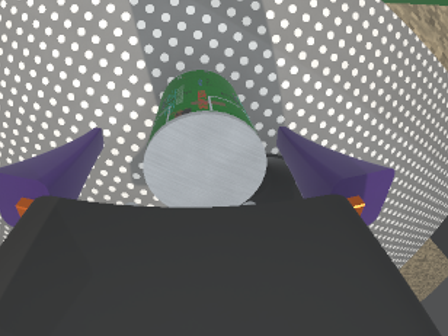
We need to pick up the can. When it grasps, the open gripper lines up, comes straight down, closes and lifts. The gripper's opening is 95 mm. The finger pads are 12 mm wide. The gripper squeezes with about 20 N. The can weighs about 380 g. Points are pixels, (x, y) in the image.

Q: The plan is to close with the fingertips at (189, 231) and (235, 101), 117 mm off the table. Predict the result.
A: The fingers miss it, and close on air.
